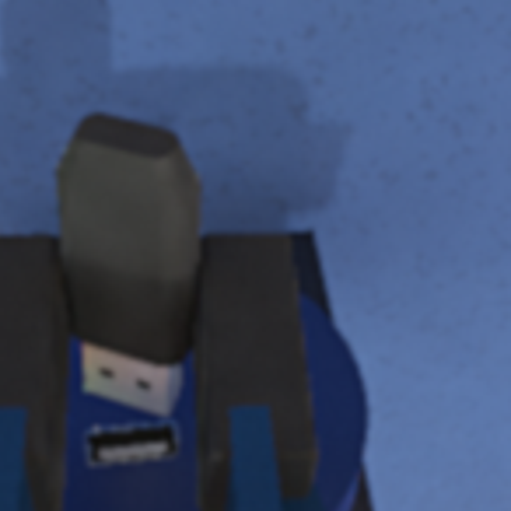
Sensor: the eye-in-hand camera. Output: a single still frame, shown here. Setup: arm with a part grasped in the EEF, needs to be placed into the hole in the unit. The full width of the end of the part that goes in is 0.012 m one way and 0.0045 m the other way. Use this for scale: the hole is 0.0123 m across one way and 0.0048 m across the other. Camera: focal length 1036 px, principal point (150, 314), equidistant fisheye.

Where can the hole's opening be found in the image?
(131, 443)
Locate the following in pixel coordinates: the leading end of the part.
(132, 391)
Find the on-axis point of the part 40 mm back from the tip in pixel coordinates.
(127, 170)
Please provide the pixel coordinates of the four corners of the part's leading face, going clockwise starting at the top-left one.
(98, 365), (179, 391), (167, 417), (85, 390)
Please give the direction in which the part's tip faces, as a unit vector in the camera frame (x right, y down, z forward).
[0.00, 0.64, 0.77]
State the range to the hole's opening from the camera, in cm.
14.7 cm
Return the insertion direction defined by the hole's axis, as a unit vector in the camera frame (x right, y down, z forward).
[0.07, 0.55, 0.83]
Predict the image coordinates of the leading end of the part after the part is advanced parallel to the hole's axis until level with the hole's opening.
(137, 422)
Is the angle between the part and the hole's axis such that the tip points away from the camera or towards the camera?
towards
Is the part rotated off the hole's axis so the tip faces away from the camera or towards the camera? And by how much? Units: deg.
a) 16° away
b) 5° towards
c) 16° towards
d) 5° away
b
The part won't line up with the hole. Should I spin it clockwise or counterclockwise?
Spin it 27° counterclockwise.
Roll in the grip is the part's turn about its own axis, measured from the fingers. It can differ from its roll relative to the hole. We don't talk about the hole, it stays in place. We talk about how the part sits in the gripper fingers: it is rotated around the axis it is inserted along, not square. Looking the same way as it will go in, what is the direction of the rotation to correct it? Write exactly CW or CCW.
CCW
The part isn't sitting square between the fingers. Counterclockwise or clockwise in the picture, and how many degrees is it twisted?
Clockwise, 22°
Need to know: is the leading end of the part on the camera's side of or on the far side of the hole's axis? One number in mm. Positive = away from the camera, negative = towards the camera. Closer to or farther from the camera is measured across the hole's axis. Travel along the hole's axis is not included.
3.1
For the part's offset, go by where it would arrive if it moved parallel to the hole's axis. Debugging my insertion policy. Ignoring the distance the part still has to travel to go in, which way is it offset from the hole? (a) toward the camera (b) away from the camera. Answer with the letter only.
b
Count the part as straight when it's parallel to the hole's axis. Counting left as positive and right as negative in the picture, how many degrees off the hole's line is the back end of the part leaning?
-5°
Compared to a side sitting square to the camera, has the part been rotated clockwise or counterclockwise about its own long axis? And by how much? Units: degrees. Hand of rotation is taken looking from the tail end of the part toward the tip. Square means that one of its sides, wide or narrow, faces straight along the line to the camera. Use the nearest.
clockwise, 23°
